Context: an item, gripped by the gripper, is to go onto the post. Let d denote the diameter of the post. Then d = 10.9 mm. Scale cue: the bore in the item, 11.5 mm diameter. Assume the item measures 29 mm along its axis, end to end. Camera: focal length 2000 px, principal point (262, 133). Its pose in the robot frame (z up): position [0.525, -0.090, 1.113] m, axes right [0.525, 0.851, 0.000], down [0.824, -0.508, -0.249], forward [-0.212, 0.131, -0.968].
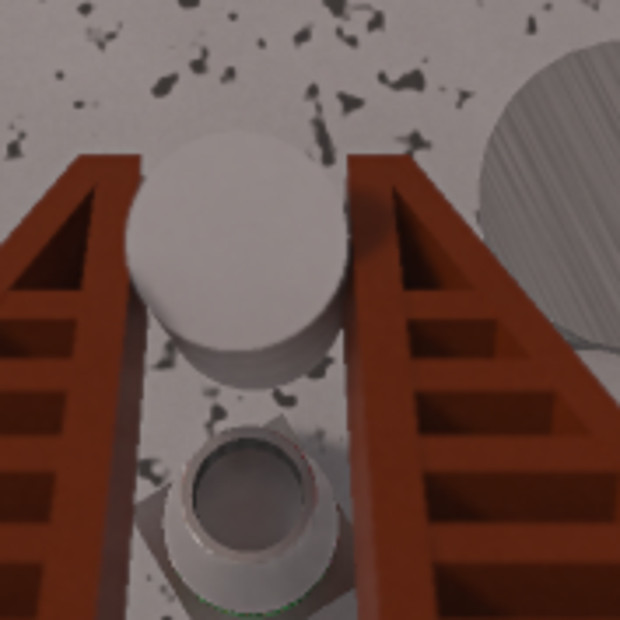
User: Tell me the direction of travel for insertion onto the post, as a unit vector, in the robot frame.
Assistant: [0.00, 0.00, -1.00]
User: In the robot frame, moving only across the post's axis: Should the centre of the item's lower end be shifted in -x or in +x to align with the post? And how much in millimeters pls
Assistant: +x, 12.7 mm
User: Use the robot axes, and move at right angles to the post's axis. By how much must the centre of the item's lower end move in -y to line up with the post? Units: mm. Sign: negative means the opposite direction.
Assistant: 8.4
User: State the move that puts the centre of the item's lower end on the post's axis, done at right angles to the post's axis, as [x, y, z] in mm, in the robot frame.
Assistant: [12.7, -8.4, 0.0]
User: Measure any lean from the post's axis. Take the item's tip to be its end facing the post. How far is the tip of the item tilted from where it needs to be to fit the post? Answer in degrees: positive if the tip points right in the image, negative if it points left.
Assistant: +2.1°
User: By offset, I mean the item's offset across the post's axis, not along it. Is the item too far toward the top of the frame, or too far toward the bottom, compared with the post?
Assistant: Too far toward the top
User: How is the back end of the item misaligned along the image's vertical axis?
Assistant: Tilted down
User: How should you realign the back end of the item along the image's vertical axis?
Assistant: Tilt it up
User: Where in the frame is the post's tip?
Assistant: (248, 494)
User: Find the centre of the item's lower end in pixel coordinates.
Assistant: (254, 299)
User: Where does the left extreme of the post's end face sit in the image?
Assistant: (179, 494)
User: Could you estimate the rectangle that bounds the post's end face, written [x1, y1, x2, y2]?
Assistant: [179, 425, 316, 564]
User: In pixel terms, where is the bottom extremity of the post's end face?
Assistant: (248, 564)
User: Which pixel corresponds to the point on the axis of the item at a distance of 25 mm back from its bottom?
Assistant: (239, 250)
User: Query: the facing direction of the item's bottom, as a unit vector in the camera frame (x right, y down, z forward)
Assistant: [0.04, 0.21, 0.98]
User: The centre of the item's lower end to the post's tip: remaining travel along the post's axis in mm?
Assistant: Can't tell exactly when looking along the axis: about 0 to 14 mm. A look from the side would help.
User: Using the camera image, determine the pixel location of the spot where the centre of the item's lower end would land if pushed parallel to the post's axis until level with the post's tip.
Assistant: (254, 303)
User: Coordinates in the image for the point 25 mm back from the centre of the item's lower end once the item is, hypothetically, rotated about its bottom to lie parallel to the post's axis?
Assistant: (253, 237)
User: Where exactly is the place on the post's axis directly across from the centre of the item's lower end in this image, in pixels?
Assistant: (248, 493)
